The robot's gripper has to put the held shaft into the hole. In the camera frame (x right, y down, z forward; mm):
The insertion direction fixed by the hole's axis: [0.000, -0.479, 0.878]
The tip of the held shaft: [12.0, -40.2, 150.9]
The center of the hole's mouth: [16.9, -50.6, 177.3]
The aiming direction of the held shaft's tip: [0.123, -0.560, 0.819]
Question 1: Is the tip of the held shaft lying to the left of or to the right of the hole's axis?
left
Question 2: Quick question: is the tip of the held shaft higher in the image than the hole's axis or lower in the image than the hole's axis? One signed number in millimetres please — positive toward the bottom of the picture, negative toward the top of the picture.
-3.5
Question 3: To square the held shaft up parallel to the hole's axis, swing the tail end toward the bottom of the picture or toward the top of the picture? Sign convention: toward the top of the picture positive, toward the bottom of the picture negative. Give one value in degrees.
6
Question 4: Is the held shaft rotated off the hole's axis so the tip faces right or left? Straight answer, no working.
right
